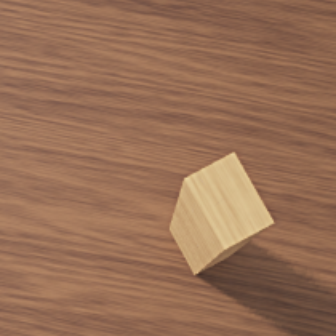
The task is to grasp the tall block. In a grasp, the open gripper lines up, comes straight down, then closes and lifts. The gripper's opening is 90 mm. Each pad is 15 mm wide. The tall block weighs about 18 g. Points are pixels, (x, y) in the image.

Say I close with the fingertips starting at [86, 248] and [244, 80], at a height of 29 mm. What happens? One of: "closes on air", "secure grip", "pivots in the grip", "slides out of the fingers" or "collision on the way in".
closes on air
